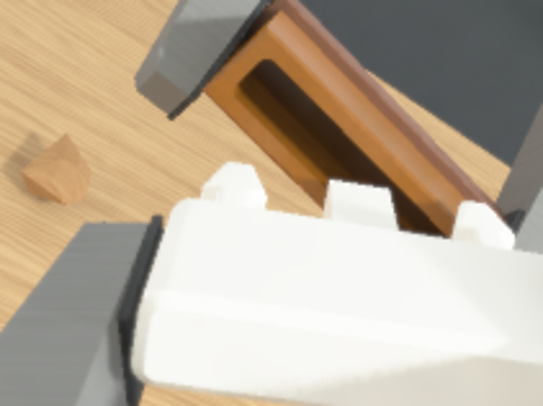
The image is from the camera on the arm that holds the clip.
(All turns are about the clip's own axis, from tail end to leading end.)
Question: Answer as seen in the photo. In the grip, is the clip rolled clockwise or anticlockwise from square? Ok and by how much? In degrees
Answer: clockwise, 10 deg
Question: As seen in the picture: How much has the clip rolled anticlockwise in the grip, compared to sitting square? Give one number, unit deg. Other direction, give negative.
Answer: -10
